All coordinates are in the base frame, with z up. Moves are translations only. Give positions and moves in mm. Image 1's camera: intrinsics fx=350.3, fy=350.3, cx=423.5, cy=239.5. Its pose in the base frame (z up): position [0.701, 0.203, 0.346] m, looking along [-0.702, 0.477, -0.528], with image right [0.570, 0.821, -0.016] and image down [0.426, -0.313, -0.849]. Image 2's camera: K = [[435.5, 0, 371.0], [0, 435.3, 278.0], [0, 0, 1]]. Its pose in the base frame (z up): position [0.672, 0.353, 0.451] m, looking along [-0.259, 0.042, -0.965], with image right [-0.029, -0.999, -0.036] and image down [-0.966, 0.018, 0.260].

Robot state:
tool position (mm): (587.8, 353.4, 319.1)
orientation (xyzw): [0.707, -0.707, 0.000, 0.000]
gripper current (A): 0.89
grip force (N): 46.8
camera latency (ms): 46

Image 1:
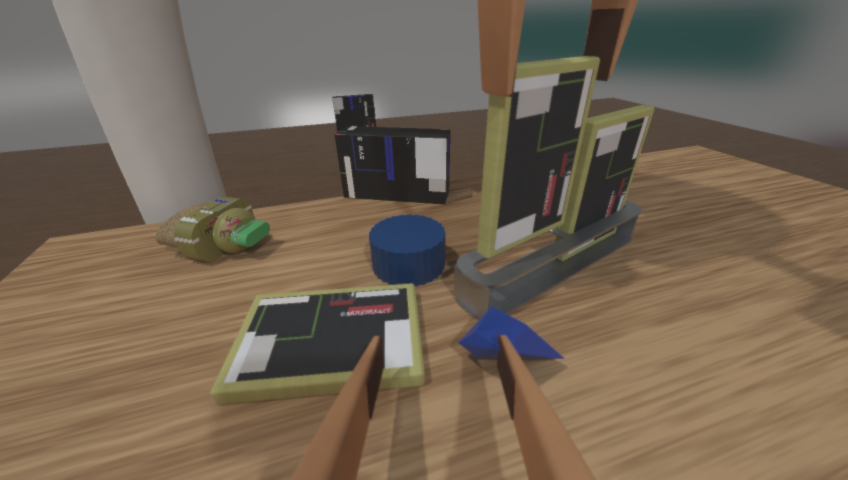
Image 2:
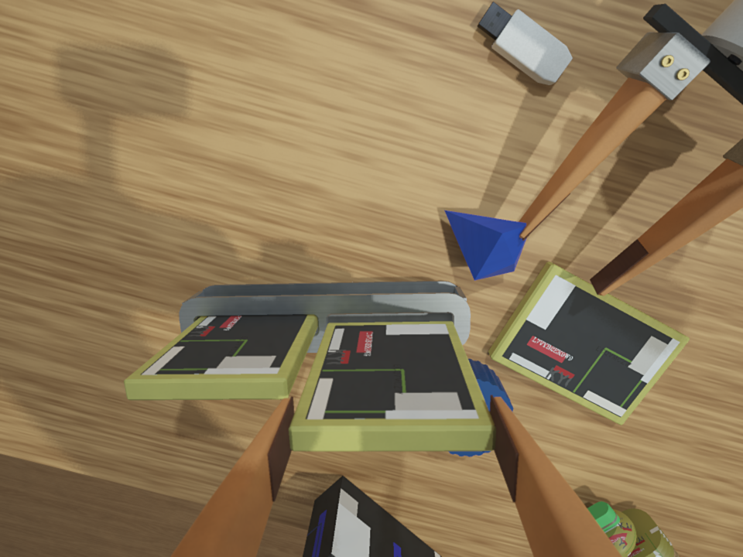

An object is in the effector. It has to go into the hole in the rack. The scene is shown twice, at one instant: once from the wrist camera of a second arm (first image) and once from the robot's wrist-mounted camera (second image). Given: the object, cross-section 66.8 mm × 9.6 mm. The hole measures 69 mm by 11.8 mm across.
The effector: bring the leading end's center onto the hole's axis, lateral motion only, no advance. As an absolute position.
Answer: (587.8, 353.4, 319.1)
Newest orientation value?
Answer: [0.707, -0.707, 0.000, 0.000]
